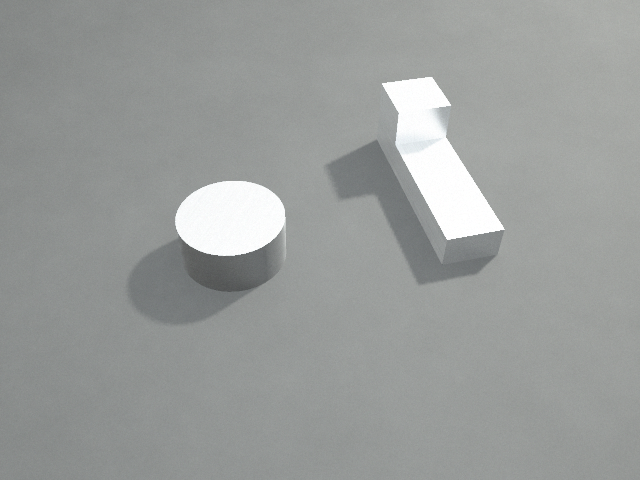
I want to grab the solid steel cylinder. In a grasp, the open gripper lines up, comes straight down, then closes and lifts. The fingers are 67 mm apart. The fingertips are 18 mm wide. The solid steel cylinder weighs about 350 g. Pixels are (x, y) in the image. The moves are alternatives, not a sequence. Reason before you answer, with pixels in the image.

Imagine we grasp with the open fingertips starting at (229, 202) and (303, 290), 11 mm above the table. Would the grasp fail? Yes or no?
Way in: a finger hits the solid steel cylinder at (232, 181).
Answer: Yes

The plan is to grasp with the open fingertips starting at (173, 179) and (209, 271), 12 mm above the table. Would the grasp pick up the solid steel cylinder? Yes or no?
Way in: a finger hits the solid steel cylinder at (228, 249).
Answer: No

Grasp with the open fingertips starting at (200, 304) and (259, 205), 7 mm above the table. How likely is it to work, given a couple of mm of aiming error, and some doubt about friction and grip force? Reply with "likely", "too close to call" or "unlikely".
Way in: clear.
The fingers overlap it by 17 mm from their tips.
Width at the pads: 49 mm
Once gripped, the pads press on it head-on.
Weight: about 350 g
Center of mass: (232, 234), 2 mm horizontally from the middle of where it's gripped
The pads can hold that.
Answer: likely

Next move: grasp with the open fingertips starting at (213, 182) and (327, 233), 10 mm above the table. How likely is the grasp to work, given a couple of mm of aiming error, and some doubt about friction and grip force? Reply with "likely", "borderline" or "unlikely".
Way in: clear.
The fingers overlap it by 14 mm from their tips.
They meet a corner or a slope.
That's too steep for friction to hold.
Answer: unlikely

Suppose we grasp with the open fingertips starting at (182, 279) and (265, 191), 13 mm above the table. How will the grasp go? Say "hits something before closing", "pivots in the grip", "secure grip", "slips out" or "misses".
Way in: clear.
The fingers overlap it by 11 mm from their tips.
Width at the pads: 48 mm
Once gripped, the pads press on it head-on.
Weight: about 350 g
Center of mass: (232, 234), 3 mm horizontally from the middle of where it's gripped
The pads can hold that.
Answer: secure grip

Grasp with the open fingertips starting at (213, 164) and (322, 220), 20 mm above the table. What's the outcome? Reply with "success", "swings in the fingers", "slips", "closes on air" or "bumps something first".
Way in: clear.
The fingers overlap it by 4 mm from their tips.
They meet a corner or a slope.
That's too steep for friction to hold.
Answer: slips
